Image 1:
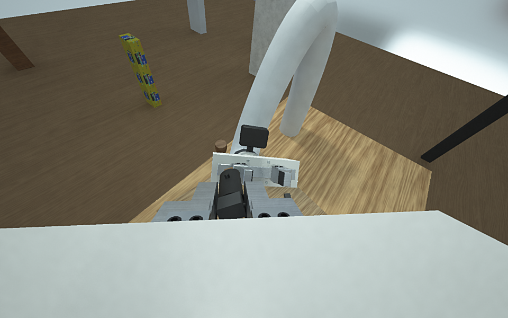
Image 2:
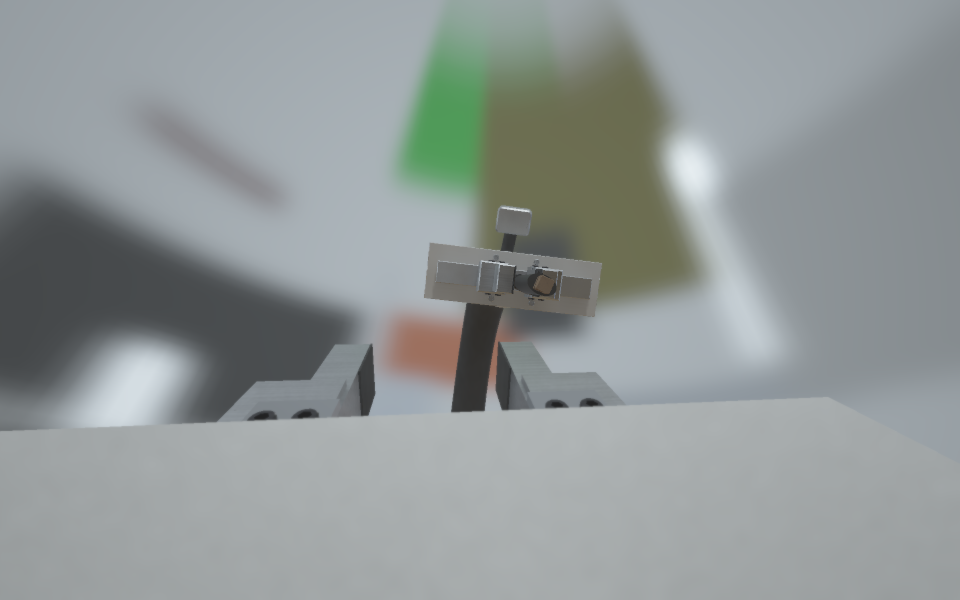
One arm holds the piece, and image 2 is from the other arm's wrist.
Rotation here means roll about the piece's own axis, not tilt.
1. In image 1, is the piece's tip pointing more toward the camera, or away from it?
away

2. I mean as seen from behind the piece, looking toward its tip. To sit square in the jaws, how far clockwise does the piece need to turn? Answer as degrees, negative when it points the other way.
17.2

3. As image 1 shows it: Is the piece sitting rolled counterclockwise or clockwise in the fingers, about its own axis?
counterclockwise
